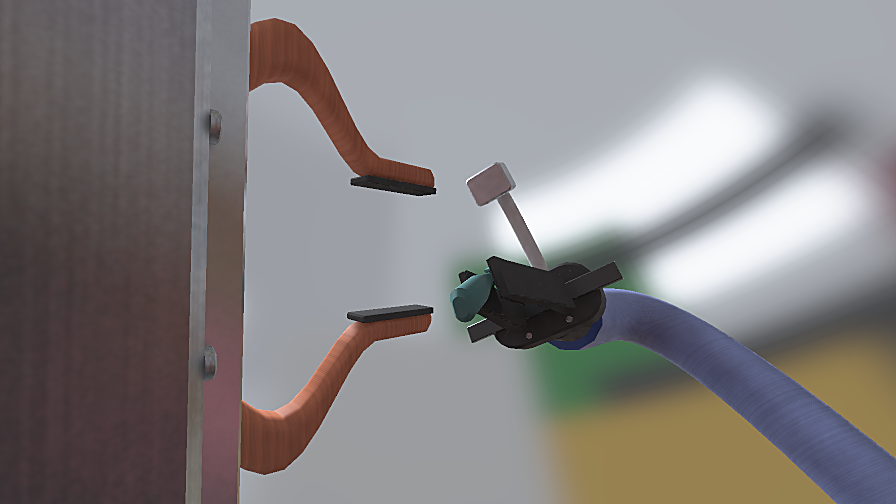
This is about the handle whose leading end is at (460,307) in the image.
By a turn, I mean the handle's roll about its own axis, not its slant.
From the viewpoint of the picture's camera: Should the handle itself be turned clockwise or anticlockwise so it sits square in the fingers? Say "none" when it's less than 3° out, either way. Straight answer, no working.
Anticlockwise
